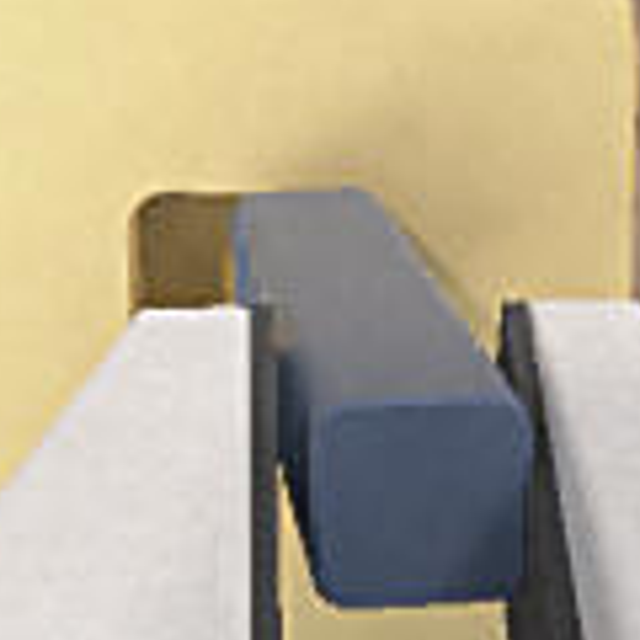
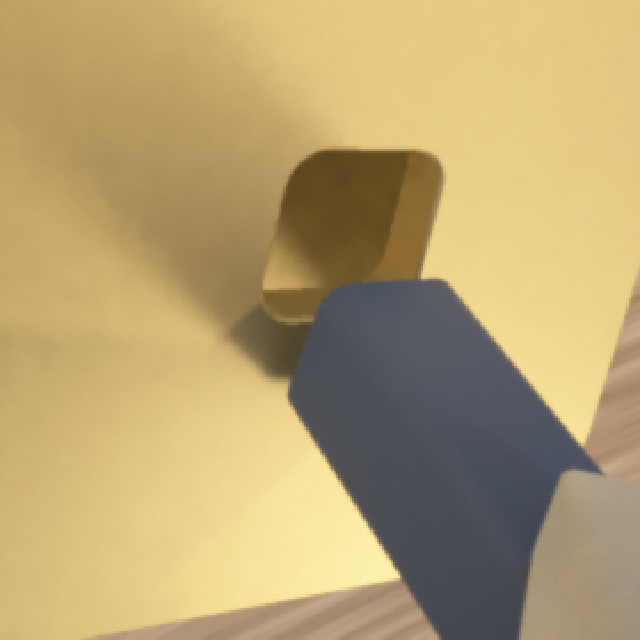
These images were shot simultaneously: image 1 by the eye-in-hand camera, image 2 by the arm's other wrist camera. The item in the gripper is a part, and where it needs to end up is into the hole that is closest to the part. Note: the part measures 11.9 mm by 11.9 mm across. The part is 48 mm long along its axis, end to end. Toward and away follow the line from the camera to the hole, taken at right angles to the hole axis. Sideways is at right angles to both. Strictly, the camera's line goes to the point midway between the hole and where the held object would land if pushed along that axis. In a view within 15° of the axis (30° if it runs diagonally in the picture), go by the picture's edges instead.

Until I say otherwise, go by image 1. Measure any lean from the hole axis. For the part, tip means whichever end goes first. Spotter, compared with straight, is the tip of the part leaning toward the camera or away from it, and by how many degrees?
Away from the camera, 4°
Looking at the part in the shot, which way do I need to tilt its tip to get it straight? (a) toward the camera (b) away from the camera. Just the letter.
a
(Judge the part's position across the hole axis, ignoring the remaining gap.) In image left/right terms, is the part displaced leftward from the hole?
No
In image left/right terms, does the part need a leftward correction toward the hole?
Yes
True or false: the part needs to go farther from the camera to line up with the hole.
True
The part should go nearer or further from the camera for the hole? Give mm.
Further, 4 mm.
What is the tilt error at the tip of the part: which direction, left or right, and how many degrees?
Left, 10°
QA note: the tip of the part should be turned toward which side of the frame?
Right
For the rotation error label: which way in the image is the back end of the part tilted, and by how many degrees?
Right, 10°
